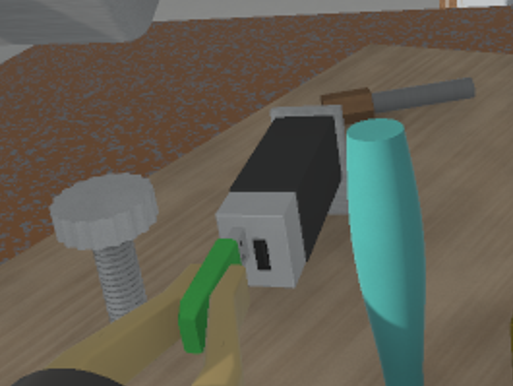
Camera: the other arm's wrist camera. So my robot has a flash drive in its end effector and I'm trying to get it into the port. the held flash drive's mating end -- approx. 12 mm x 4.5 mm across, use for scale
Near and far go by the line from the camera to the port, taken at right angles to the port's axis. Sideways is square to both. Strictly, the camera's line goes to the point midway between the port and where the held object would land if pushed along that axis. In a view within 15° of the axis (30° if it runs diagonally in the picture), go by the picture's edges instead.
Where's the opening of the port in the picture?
(261, 255)
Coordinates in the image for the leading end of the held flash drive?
(241, 241)
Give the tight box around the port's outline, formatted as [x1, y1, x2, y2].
[252, 239, 271, 270]
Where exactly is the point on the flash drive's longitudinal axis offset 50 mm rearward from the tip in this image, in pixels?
(192, 330)
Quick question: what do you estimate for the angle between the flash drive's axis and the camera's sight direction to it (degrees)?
37°
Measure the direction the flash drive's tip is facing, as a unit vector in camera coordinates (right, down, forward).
[0.35, -0.40, 0.85]
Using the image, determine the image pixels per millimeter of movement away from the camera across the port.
2.3
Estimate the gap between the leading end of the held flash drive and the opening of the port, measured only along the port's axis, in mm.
0.3 mm
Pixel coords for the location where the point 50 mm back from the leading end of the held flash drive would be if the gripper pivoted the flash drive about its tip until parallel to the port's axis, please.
(193, 327)
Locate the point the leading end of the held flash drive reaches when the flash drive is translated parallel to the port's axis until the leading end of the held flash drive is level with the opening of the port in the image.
(241, 240)
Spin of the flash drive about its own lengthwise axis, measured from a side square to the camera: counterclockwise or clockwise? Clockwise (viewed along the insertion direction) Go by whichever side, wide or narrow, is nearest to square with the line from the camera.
Counterclockwise
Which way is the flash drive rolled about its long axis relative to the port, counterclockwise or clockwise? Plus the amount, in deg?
0°
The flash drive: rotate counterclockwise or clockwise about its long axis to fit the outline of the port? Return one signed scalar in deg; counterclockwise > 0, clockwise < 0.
0
